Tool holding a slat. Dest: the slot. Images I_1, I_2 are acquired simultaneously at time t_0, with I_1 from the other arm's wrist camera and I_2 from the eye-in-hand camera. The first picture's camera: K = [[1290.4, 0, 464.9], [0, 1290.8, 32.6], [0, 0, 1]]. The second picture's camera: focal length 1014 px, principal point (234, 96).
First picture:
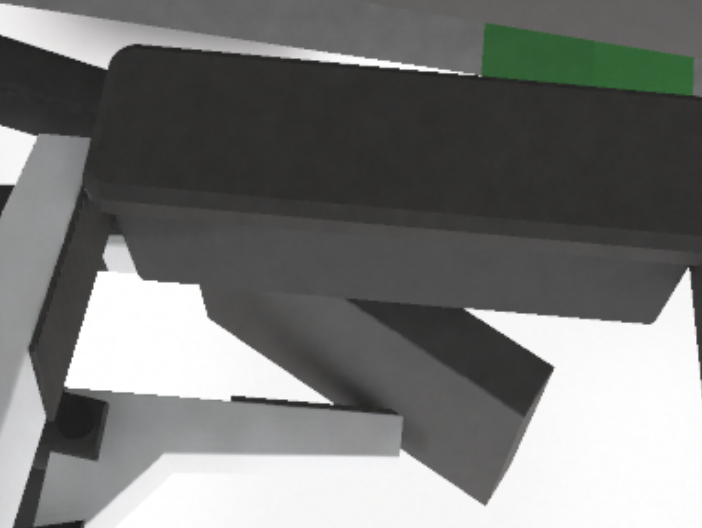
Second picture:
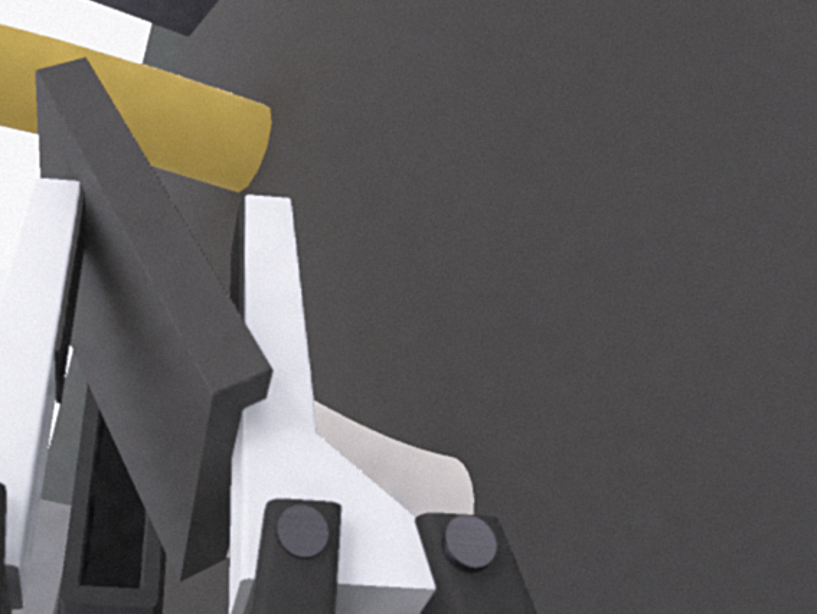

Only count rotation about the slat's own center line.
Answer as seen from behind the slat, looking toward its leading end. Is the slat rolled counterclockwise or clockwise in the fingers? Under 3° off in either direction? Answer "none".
Counterclockwise
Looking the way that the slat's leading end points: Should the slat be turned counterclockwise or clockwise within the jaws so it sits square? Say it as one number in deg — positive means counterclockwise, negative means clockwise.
-29
